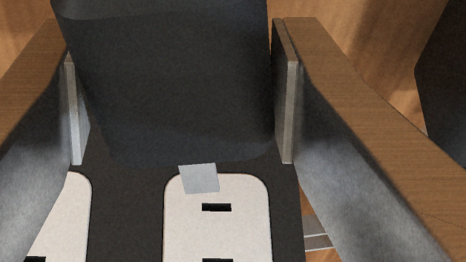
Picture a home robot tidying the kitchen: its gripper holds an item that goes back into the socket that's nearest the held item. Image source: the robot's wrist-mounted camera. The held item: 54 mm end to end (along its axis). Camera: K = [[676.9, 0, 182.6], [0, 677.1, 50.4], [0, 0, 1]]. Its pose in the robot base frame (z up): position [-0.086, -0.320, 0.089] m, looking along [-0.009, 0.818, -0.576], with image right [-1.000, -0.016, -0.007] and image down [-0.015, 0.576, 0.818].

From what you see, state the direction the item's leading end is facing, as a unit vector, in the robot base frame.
[-0.16, 0.98, 0.13]

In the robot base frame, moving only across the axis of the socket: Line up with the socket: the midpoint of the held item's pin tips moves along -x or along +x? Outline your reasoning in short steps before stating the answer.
Move right ≈ 4.9 mm, along [-0.99, 0.00, 0.13]
Move to the far side ≈ -3.0 mm, along [-0.13, 0.00, -0.99]
x: 4.9 × -0.99 + -3.0 × -0.13 = -4.5 mm
Final answer: -x

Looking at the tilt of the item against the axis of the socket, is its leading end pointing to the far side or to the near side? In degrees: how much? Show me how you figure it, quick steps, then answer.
Leading end at [202, 161]
30 mm back along its center line: [179, 56]
If it were straight, that would be at [209, 75]
The difference has a component of 17.0 px to the far side
At about 5.32 px/mm, that's 17.0 / 5.32 = 3.2 mm
Its rear end leans asin(3.2 / 30) = 6° that way, so its leading end points to the near side
Final answer: 6° to the near side

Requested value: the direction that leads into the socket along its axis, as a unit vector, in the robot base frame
[0.00, 1.00, 0.00]

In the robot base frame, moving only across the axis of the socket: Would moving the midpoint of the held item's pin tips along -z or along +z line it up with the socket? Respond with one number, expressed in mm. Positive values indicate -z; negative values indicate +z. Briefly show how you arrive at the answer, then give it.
Move right ≈ 4.9 mm, along [-0.99, 0.00, 0.13]
Move to the far side ≈ -3.0 mm, along [-0.13, 0.00, -0.99]
z: 4.9 × 0.13 + -3.0 × -0.99 = 3.6 mm
Final answer: -3.6

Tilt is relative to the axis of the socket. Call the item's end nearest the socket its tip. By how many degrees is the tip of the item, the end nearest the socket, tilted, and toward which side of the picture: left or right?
10° to the right

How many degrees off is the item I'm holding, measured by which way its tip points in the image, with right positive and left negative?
10°

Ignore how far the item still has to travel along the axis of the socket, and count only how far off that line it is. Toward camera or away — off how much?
3.0 mm away from the camera.

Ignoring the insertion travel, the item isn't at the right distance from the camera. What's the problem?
It's too far from the camera.

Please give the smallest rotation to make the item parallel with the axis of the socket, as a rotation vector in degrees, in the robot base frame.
[-7, 0, -9]

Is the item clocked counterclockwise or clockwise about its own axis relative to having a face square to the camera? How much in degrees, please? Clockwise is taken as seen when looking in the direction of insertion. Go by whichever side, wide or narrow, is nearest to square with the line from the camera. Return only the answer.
9° clockwise

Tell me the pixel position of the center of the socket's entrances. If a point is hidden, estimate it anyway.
[217, 234]

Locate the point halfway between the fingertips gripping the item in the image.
[181, 64]

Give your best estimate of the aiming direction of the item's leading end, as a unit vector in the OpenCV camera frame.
[0.14, 0.67, 0.73]

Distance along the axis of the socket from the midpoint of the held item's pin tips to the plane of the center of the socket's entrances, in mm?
29.2 mm

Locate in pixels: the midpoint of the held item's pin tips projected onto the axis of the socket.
[226, 179]

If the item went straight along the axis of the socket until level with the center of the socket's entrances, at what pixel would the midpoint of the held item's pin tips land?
[197, 218]
